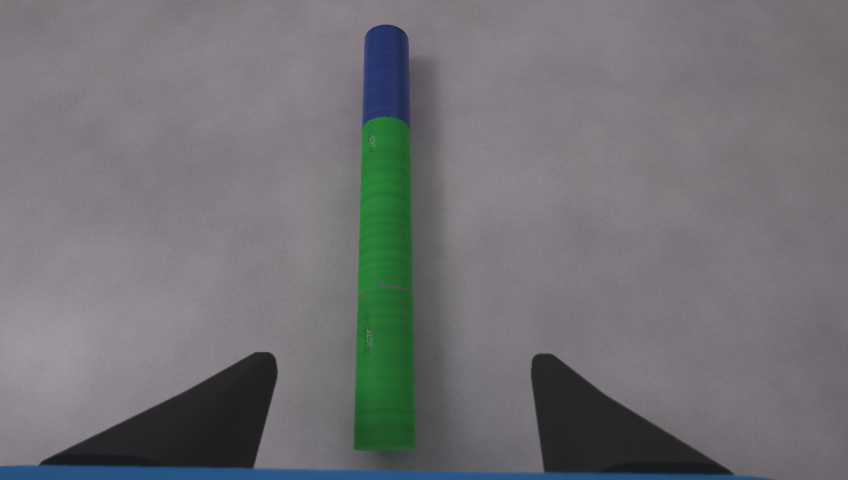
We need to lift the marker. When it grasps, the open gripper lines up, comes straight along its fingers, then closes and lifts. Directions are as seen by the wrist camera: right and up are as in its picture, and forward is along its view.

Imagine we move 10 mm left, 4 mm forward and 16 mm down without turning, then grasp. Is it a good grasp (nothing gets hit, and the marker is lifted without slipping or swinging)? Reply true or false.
false
